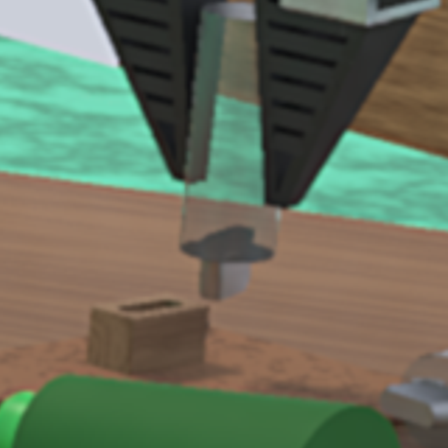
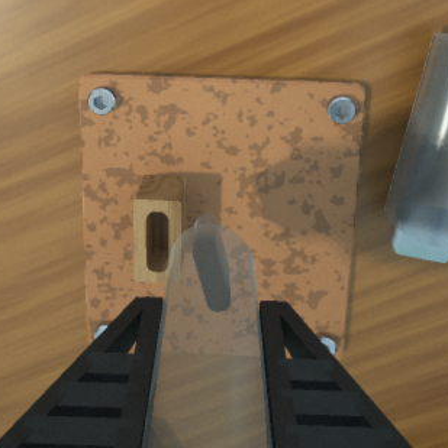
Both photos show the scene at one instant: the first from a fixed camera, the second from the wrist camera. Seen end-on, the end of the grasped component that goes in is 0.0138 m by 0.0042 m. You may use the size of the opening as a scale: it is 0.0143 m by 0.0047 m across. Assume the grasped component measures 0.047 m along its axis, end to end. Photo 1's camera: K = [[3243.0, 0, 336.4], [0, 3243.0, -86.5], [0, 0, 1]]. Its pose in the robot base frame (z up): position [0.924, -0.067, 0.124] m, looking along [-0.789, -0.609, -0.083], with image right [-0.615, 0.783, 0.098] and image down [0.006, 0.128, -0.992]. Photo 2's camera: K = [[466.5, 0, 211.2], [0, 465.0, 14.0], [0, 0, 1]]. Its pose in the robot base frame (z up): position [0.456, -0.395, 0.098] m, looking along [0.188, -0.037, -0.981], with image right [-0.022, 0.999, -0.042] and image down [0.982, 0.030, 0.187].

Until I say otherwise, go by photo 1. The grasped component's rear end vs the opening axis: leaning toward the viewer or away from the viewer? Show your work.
If it were straight, the grasped component would be seen about 78° from end-on
It's seen about 77° from end-on
Its rear end leans 78 - 77 = 1° toward the viewer, so its tip points away from the viewer
Answer: Toward

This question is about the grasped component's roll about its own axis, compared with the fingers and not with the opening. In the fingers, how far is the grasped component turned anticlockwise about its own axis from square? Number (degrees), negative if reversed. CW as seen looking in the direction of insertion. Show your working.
Across its tip, its midline runs from [212, 291] to [233, 295]
Square in the fingers, that would run from [214, 291] to [231, 296]
So it's rolled about 15° anticlockwise
Answer: +15

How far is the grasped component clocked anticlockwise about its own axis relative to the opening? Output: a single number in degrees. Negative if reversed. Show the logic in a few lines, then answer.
Across its tip, its midline runs from [212, 291] to [233, 295]
Matched to the opening, that would run from [214, 291] to [231, 296]
So it's rolled about 15° anticlockwise
Answer: +15

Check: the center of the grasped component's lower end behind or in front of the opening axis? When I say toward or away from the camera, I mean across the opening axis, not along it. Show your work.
Photo 1: tip at [223, 293], opening at [150, 306]
Photo 2: tip at [212, 240], opening at [157, 242]
Let g be the gap along the axis, d the offset away from photo 1's camera, and s the offset to the right in photo 1
s ≈ 11.6 mm
In photo 1 it looks 3.0 mm out along the axis: 0.98 g + 0.21 d = 3.0
In photo 2 it looks 10.5 mm across the axis (right is positive): -0.78 d + 0.62 s = 10.5
Solving: g = 4.0 mm, d = -4.2 mm
Answer: In front

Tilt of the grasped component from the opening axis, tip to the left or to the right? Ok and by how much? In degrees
0°

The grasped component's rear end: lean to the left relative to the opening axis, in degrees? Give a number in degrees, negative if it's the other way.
0

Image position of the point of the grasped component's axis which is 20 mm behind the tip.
[235, 174]

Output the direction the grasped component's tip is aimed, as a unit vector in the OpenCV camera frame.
[-0.10, 0.99, 0.11]

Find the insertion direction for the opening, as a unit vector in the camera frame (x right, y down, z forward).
[-0.10, 0.99, 0.08]

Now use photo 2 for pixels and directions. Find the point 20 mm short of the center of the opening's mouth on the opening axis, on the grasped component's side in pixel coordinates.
[138, 322]

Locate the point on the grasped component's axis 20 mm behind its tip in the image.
[210, 327]

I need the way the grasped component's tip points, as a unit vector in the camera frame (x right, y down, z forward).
[0.02, -0.21, 0.98]

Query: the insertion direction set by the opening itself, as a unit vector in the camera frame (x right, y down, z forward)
[0.04, -0.19, 0.98]

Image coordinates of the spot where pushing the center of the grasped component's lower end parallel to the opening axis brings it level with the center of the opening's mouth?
[213, 227]

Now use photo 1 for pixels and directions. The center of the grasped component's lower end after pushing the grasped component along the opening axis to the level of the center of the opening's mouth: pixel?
[220, 317]
